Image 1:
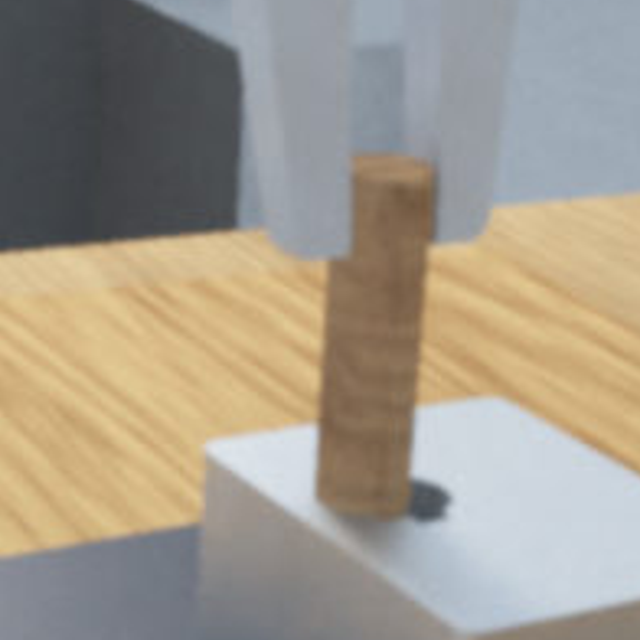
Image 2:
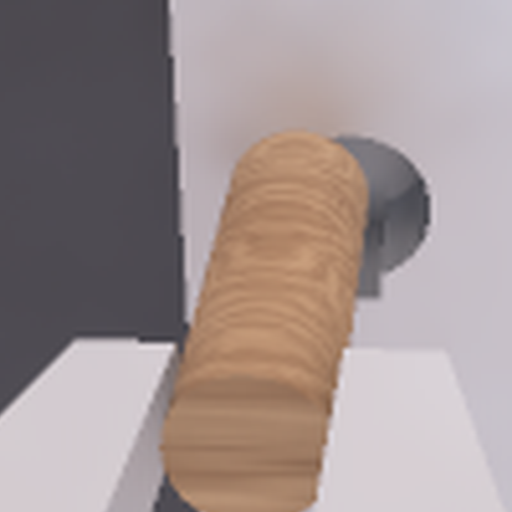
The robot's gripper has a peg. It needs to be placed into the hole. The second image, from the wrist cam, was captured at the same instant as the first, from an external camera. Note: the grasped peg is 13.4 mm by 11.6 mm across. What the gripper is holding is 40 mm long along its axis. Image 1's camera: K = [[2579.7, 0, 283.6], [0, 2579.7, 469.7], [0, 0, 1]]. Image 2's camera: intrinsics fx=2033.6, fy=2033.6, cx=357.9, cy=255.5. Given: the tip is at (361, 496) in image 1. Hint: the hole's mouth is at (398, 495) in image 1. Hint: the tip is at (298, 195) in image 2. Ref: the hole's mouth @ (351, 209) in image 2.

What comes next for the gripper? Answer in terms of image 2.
Move the peg 0.005 m right. Then push it straight in.
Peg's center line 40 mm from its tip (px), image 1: (383, 170)
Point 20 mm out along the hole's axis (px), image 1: (409, 337)
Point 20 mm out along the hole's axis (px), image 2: (335, 322)
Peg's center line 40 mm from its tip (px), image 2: (248, 448)
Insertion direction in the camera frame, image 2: [0.06, -0.44, 0.90]
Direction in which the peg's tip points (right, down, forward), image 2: [0.06, -0.44, 0.90]
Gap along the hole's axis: 0.000 m
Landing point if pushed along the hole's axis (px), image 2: (298, 194)
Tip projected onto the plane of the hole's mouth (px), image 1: (361, 497)
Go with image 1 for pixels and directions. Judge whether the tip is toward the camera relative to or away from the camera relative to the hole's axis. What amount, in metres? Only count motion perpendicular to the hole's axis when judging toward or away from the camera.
Toward, 0.001 m
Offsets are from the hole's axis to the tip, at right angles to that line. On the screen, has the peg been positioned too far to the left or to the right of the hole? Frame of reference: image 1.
It has been positioned too far to the left.
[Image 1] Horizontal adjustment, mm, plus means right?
4 mm
